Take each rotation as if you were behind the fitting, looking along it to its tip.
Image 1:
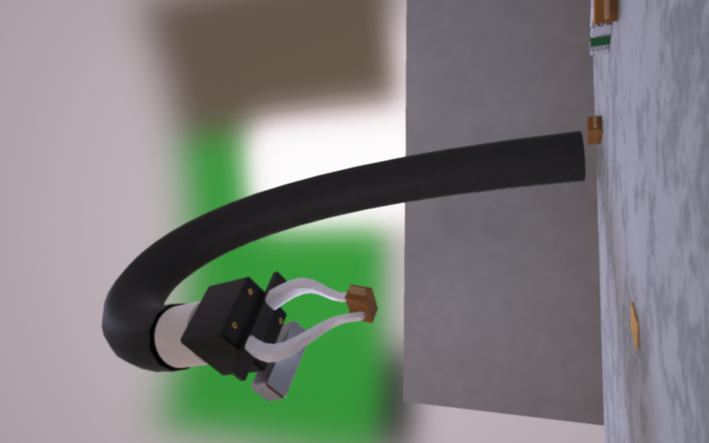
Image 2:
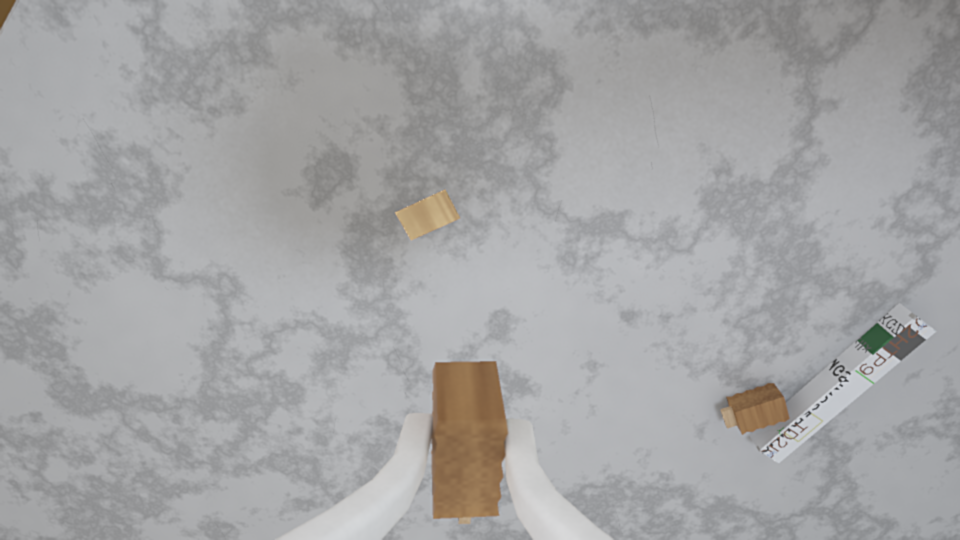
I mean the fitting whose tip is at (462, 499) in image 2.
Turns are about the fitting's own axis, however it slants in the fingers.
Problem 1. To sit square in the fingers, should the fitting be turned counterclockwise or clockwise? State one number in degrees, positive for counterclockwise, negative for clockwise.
-7
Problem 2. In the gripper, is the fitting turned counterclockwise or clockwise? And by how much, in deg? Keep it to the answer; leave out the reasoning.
Counterclockwise, 7 degrees
